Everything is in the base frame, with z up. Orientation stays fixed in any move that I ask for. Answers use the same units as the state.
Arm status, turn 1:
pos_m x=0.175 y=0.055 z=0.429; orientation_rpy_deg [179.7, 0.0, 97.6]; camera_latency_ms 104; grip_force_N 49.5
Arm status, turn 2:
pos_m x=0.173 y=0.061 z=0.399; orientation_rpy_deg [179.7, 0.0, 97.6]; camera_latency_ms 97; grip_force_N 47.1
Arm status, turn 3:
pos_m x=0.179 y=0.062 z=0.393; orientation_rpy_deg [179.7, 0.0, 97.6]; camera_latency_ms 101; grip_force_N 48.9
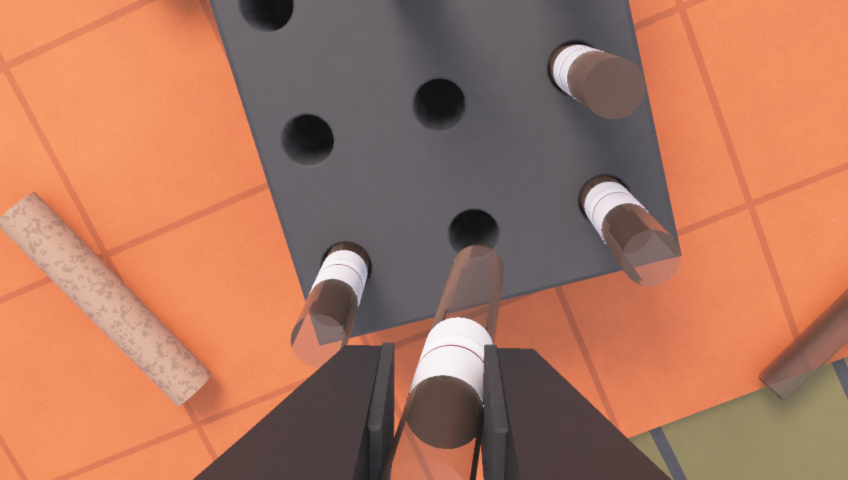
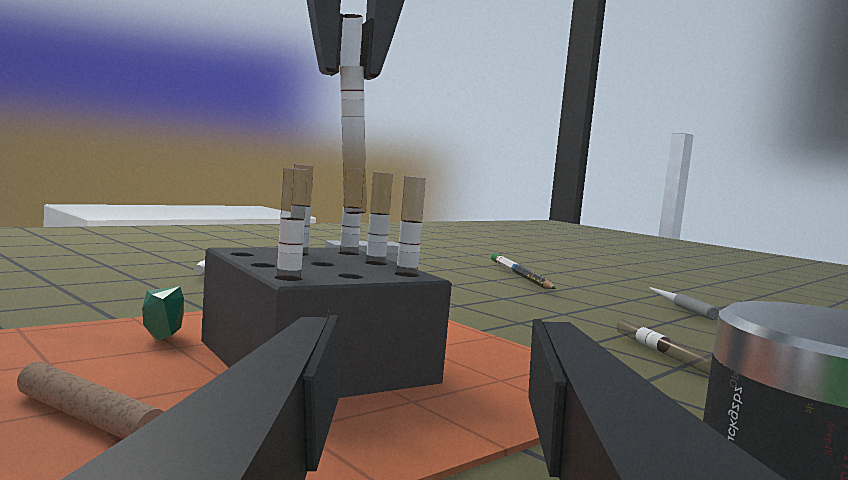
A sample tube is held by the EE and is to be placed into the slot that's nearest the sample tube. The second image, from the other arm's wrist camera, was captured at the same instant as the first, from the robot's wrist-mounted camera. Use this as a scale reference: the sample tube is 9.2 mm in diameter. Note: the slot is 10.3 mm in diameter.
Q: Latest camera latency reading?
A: 101 ms

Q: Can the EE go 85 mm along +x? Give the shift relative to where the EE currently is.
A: x=0.085 y=0.000 z=0.000
